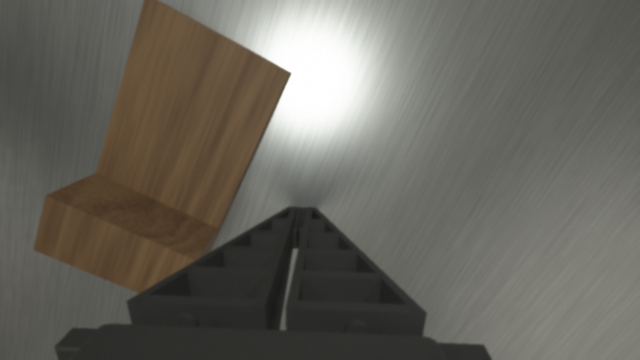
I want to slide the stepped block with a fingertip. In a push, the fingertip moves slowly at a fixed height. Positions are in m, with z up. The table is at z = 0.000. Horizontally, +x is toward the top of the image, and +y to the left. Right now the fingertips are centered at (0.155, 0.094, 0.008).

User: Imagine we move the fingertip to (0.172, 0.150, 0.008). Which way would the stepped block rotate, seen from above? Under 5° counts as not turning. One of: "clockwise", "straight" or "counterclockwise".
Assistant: straight

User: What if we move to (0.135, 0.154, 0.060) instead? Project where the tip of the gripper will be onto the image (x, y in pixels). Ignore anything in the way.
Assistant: (98, 344)
